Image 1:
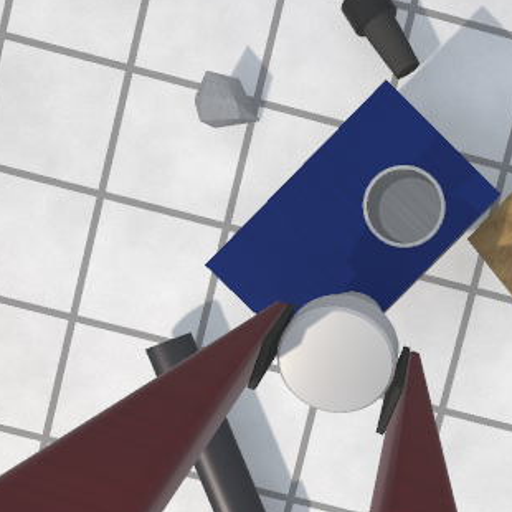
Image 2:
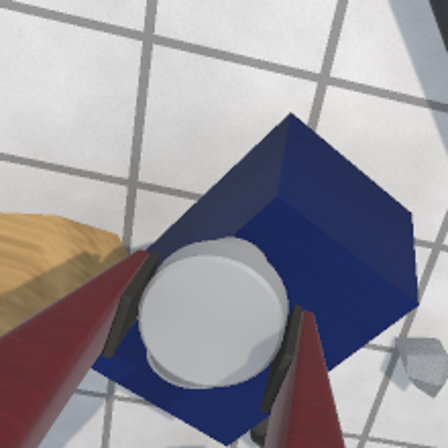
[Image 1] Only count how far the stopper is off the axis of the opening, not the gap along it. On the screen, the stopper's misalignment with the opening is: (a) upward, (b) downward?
(b) downward

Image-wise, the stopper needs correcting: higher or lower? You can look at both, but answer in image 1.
Higher

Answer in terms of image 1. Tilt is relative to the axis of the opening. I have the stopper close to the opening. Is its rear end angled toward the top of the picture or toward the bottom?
Bottom

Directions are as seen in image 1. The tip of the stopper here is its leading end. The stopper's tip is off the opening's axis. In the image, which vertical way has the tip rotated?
Up

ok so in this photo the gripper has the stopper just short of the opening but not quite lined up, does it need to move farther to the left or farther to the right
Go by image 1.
farther to the right
